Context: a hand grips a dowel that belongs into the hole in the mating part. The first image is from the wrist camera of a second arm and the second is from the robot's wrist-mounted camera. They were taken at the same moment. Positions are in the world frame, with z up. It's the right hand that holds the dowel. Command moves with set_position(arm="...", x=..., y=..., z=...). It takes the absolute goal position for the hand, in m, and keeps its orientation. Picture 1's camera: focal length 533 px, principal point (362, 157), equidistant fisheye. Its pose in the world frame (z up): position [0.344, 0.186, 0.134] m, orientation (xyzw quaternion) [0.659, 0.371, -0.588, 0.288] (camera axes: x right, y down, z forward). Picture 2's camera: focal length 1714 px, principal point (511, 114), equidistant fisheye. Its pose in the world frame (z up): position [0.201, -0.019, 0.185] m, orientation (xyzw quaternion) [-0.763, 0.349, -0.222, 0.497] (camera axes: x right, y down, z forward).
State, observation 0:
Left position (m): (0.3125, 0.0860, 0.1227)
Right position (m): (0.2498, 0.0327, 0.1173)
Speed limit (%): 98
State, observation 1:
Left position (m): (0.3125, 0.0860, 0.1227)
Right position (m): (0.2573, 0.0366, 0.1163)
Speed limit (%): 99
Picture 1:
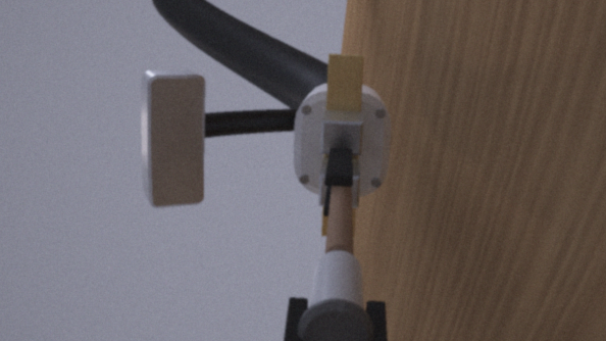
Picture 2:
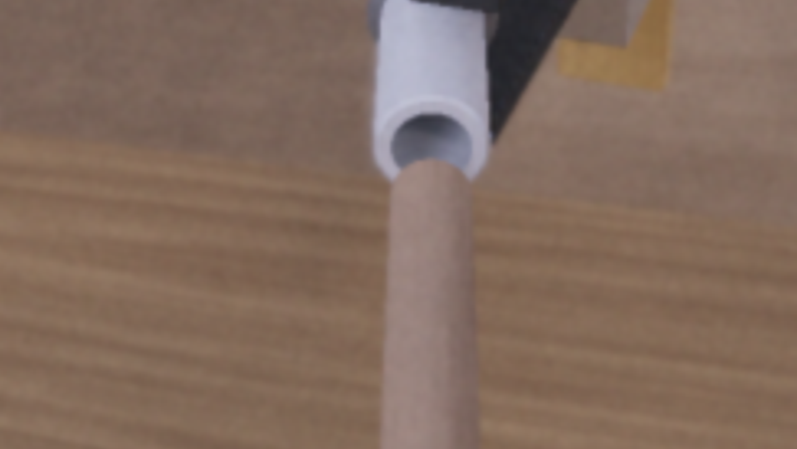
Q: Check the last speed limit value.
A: 99%
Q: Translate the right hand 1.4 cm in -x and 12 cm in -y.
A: set_position(arm="right", x=0.2433, y=-0.0834, z=0.1163)
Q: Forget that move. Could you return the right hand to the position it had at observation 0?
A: set_position(arm="right", x=0.2498, y=0.0327, z=0.1173)
